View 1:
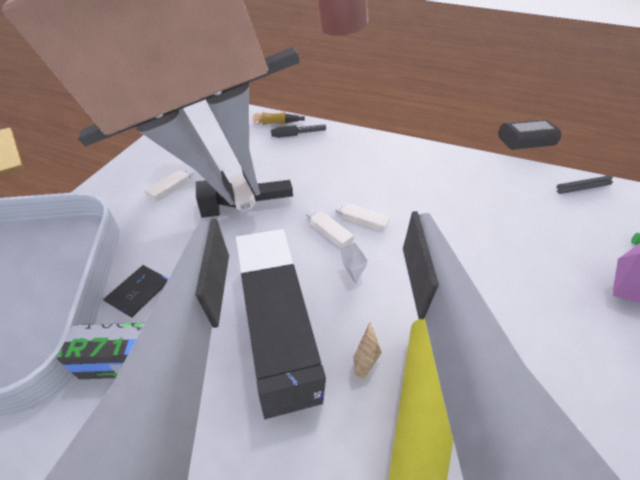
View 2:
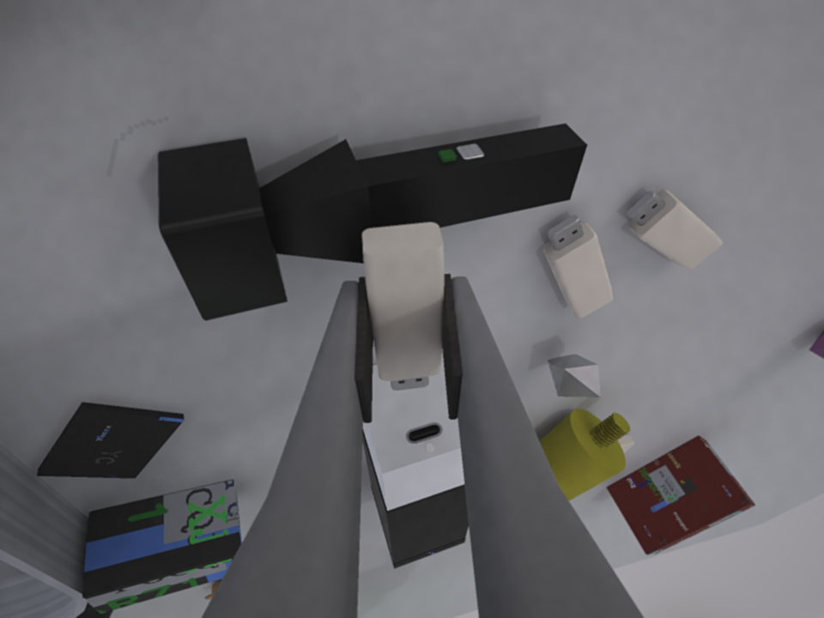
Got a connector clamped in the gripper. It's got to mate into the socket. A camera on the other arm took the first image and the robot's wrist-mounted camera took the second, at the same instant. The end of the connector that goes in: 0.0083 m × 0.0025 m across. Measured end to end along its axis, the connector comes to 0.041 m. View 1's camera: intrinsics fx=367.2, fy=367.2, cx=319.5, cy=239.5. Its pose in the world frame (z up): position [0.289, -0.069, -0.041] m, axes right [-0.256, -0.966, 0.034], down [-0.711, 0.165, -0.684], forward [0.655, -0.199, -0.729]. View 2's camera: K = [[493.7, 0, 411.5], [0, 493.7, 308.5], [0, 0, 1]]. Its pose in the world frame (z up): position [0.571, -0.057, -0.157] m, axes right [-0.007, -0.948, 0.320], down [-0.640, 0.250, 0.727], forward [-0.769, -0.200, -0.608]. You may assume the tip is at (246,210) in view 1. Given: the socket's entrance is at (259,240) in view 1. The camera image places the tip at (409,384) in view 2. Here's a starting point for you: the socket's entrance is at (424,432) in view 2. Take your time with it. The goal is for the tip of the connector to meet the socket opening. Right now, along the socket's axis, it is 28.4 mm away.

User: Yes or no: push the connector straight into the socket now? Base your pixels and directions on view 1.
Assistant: No. Tilt the connector's back end 3 degrees nearer to the camera, pivoting on its tip. Turn it 11 degrees anticlockwise, as seen from its back end. Move the connector 4 mm to the right and 1 mm further from the camera. Then slide it straight in.
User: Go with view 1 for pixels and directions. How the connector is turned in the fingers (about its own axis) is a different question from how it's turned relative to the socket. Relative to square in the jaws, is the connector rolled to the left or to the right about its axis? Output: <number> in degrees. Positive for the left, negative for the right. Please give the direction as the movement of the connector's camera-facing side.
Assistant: -5
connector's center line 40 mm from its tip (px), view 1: (240,177)
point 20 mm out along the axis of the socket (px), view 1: (254,219)
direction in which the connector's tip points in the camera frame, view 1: [0.26, 0.68, -0.69]
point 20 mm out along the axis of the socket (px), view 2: (425,394)
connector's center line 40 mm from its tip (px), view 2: (402,242)
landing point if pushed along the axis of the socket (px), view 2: (410,441)
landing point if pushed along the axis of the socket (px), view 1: (252,240)
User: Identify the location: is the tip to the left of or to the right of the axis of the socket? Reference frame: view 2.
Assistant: left
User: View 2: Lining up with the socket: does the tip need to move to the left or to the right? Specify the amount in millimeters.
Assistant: right, 3 mm
